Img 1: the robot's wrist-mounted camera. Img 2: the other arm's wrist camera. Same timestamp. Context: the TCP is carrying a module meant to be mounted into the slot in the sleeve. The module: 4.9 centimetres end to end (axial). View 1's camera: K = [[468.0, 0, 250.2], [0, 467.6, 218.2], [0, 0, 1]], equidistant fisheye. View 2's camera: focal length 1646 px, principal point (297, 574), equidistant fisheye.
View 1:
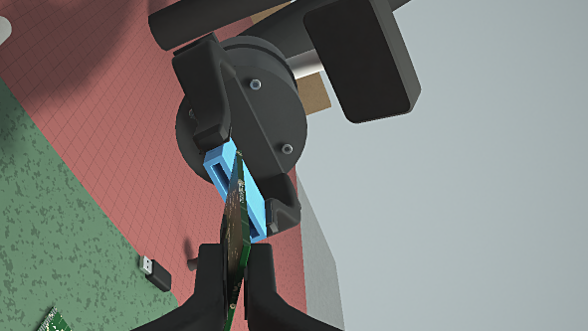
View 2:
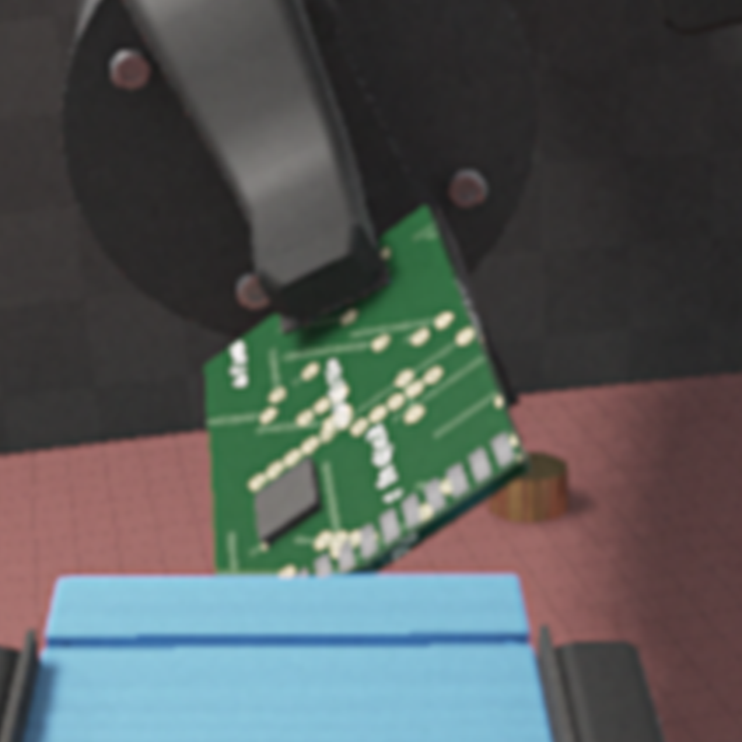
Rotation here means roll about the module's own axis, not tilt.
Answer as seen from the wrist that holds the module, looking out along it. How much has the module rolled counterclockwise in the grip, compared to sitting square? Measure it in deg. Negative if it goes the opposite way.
-11

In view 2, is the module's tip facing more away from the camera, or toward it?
toward
